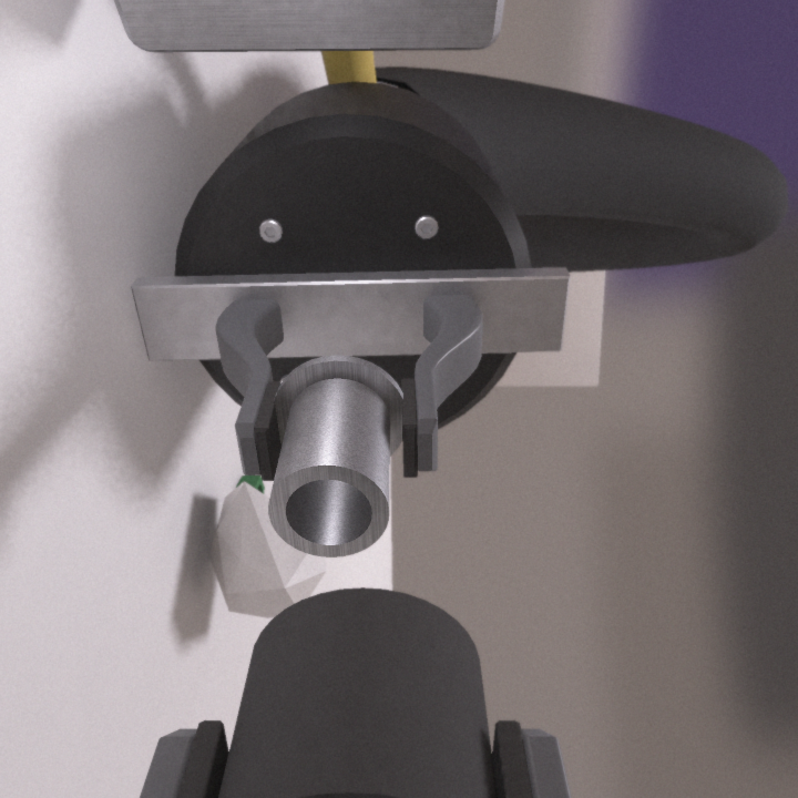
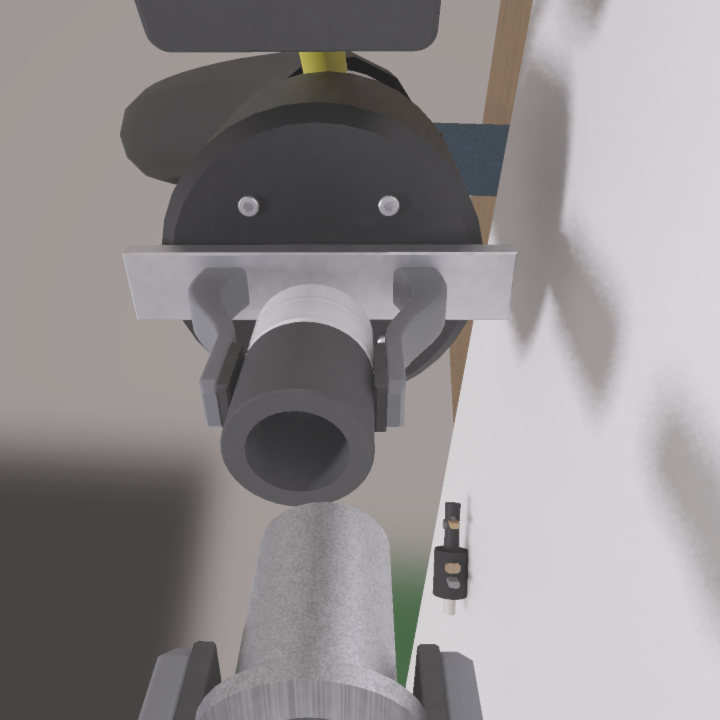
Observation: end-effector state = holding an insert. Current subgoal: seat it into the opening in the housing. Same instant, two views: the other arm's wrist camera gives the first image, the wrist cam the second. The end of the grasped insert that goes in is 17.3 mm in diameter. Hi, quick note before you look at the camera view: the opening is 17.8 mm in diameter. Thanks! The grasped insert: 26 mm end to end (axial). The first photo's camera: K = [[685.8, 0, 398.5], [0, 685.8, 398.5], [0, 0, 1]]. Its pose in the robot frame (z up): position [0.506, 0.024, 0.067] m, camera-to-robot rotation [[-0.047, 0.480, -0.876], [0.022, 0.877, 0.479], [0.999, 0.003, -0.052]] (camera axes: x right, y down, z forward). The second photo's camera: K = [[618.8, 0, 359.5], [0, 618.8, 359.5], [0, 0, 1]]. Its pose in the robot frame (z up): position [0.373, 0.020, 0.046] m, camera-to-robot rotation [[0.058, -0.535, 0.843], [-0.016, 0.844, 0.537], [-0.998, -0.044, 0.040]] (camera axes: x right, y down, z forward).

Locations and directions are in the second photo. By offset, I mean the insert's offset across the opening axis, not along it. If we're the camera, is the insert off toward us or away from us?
toward us
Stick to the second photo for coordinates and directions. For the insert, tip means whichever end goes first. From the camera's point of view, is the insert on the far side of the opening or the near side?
The near side
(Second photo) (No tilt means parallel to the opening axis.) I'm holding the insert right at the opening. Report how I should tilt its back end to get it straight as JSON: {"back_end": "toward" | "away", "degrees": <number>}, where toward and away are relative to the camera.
{"back_end": "away", "degrees": 3}
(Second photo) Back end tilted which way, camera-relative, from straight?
Toward the camera.
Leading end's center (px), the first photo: (329, 513)
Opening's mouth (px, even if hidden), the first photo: (365, 670)
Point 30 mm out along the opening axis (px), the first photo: (374, 507)
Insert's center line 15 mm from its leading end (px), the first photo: (336, 451)
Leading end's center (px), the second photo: (325, 551)
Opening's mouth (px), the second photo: (297, 453)
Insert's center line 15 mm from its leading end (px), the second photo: (318, 653)
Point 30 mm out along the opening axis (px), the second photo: (275, 608)
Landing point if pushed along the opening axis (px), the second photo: (333, 436)
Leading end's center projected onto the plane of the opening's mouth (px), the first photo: (309, 647)
